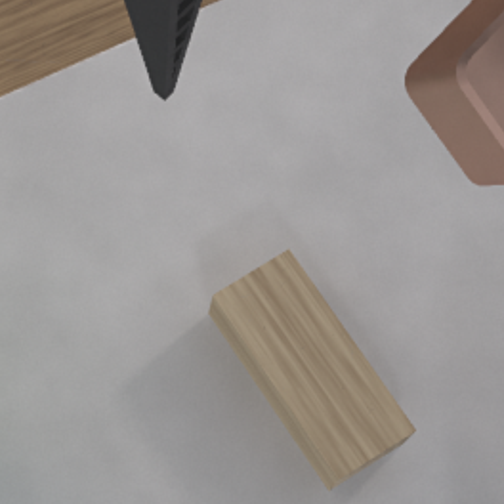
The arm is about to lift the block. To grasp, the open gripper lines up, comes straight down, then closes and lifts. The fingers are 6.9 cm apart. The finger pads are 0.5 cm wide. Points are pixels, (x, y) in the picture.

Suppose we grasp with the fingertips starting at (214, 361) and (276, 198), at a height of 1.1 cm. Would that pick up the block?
No
